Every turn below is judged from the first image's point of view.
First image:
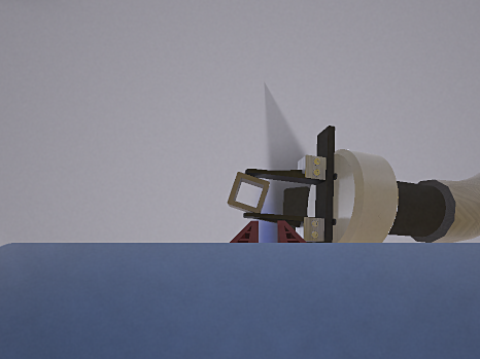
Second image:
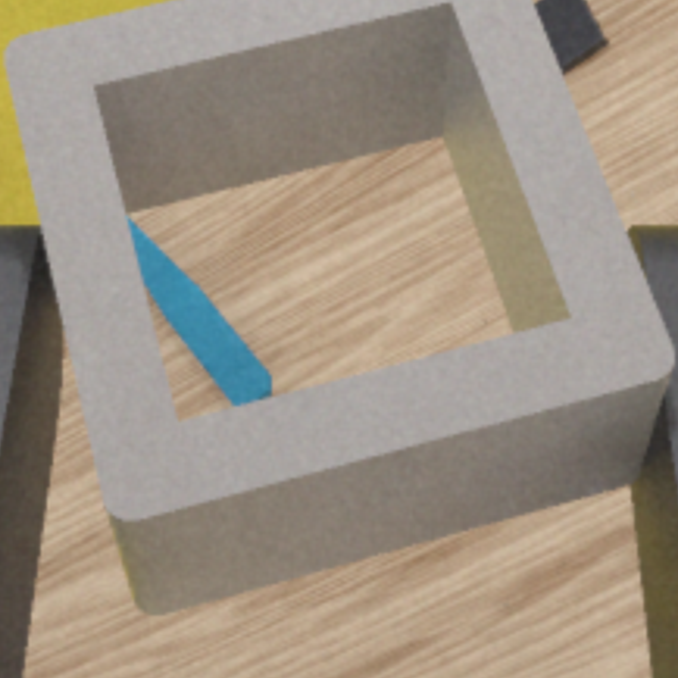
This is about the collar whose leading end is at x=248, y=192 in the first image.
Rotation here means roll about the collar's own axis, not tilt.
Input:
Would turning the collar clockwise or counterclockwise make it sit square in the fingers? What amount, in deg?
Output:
Counterclockwise, 16°
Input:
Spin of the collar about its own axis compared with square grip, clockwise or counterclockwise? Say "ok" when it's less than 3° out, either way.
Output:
Clockwise
